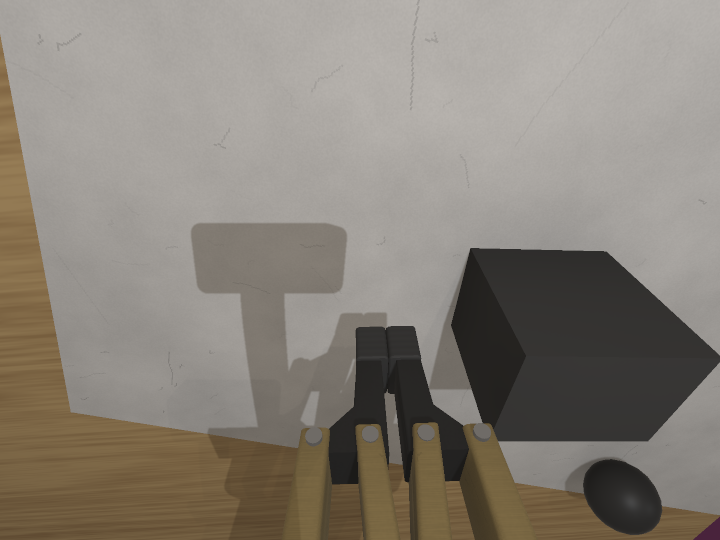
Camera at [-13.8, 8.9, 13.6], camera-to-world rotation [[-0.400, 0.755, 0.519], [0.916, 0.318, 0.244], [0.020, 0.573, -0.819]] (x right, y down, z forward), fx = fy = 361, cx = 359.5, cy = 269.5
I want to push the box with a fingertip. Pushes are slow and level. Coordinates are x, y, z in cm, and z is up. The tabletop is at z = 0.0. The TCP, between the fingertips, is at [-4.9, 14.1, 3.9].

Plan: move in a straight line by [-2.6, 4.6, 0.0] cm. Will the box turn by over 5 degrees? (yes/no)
yes
